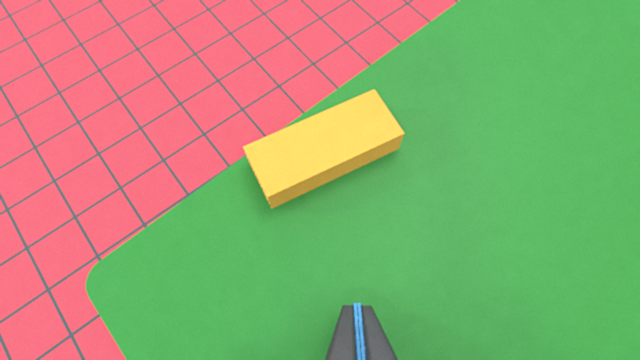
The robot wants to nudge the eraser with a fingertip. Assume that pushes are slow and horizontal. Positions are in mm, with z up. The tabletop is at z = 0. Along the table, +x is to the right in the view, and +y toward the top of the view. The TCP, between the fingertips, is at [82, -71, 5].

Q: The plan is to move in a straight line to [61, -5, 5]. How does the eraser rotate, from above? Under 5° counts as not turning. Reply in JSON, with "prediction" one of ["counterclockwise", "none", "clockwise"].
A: {"prediction": "clockwise"}

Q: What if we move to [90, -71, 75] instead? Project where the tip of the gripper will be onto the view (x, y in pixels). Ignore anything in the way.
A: [430, 277]
